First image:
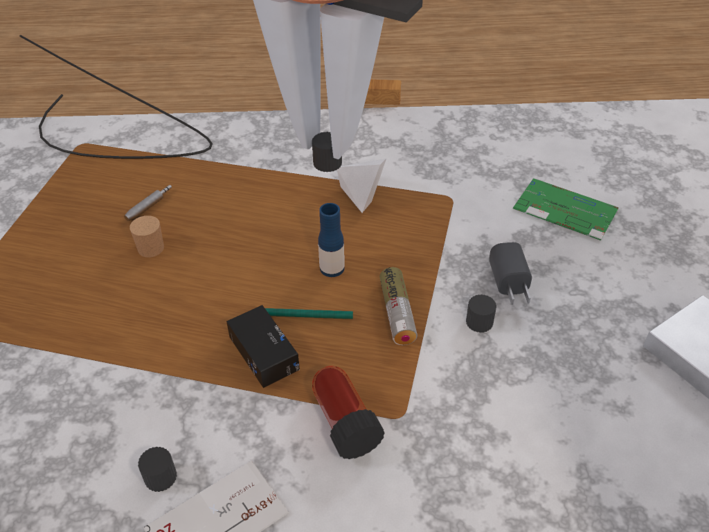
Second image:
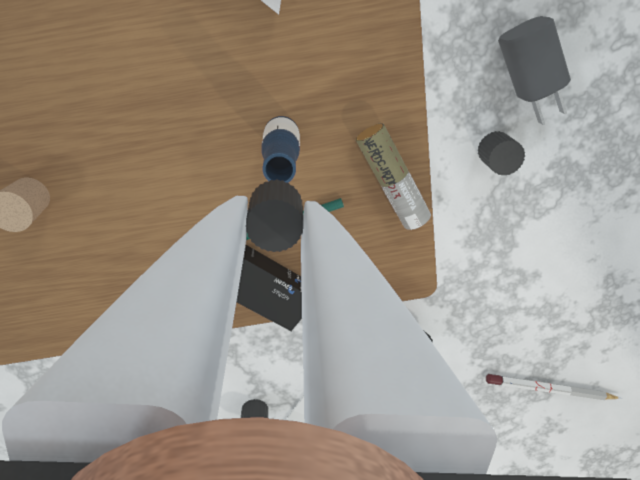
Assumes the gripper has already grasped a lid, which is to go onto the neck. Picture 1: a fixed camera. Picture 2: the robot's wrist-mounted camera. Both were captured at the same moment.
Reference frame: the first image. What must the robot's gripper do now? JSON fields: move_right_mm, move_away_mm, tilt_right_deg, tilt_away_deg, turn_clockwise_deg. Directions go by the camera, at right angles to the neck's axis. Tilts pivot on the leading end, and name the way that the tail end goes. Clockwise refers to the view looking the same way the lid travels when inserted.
{"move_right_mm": 0.0, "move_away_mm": -0.6, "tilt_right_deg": 0, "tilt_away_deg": 0, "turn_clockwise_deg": 0}
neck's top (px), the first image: x=329, y=209
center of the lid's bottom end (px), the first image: x=327, y=163
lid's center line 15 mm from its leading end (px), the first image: x=327, y=146
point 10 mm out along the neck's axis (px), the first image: x=329, y=199
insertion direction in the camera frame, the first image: [0.01, 0.70, 0.71]
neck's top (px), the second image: x=279, y=169
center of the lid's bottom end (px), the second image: x=276, y=204
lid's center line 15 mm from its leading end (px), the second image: x=275, y=220
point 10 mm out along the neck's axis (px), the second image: x=278, y=176
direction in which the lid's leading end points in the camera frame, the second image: [-0.05, -0.45, 0.89]
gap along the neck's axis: 44 mm
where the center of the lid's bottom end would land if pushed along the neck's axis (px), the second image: x=278, y=168
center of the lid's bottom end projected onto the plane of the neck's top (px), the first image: x=329, y=208
